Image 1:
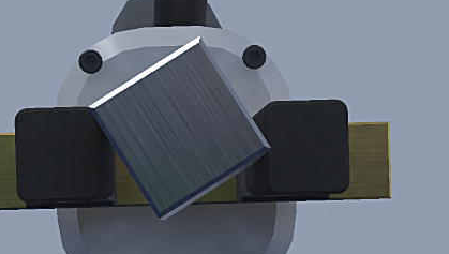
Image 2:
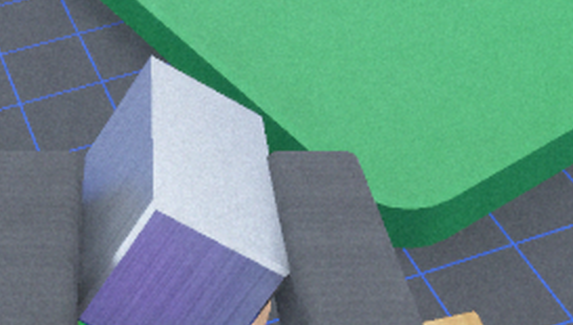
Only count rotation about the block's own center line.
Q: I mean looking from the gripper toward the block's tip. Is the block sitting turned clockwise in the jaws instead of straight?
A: Yes

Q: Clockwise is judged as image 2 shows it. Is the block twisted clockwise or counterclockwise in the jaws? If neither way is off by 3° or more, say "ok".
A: Clockwise

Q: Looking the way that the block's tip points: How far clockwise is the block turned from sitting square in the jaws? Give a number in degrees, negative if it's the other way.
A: 31

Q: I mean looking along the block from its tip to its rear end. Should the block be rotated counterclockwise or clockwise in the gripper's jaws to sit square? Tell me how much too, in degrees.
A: Clockwise, 31°
